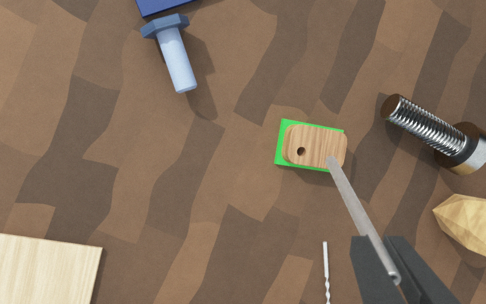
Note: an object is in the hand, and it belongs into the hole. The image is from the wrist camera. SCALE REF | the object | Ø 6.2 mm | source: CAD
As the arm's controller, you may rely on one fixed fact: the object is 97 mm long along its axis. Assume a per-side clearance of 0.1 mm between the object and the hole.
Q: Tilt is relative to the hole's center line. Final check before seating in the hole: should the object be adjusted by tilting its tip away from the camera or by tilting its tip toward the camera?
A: It should be adjusted by tilting its tip 12° toward the camera.
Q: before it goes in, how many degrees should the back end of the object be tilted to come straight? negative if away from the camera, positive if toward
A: -12°
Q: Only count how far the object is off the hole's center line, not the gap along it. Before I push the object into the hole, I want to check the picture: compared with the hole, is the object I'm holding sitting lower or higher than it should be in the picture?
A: lower
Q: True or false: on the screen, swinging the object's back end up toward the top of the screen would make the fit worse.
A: False
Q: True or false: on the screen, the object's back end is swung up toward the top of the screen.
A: False
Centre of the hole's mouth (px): (301, 151)
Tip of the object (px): (330, 160)
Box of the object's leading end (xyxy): [325, 155, 336, 165]
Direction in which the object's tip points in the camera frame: [0.00, -0.39, 0.92]
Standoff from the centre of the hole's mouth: 40 mm
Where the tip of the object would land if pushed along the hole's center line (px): (301, 155)
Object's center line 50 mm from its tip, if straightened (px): (385, 171)
